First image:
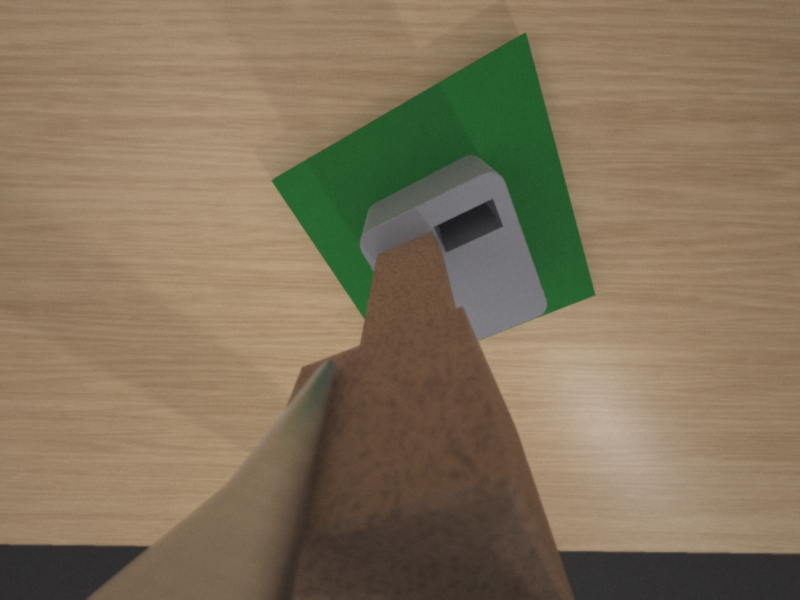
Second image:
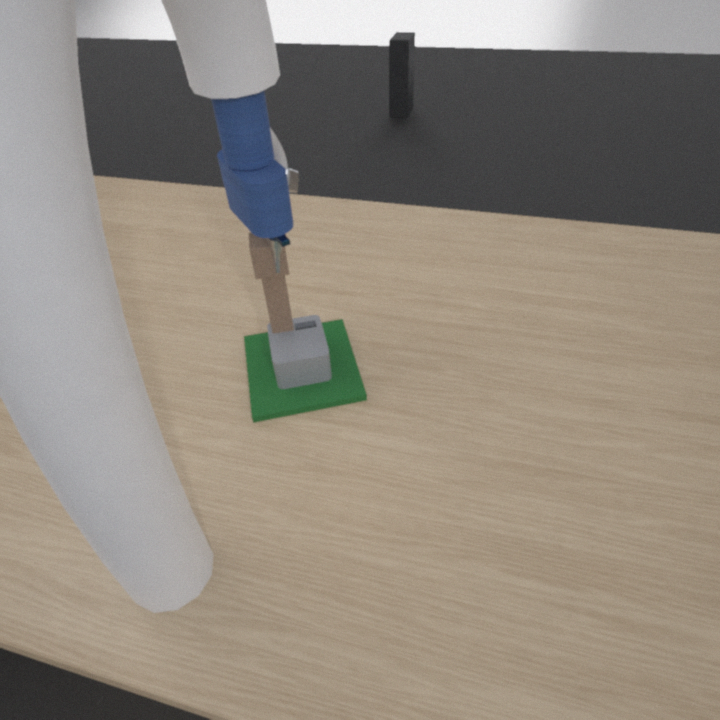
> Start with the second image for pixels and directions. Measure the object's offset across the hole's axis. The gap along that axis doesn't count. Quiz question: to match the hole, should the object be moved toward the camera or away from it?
Away from it
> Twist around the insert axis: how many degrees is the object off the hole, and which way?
2.0°, clockwise
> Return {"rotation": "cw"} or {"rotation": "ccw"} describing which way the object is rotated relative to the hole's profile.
{"rotation": "cw"}
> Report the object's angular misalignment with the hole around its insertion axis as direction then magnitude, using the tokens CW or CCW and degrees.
CW 2.0
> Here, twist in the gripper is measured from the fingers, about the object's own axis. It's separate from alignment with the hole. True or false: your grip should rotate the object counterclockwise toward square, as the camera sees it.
True
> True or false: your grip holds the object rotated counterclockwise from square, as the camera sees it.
False
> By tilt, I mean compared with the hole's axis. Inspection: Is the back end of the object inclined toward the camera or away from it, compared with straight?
The back end is inclined 1.8° away from the camera.
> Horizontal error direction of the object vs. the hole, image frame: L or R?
L
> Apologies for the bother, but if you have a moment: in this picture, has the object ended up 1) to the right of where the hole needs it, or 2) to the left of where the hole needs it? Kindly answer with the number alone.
2
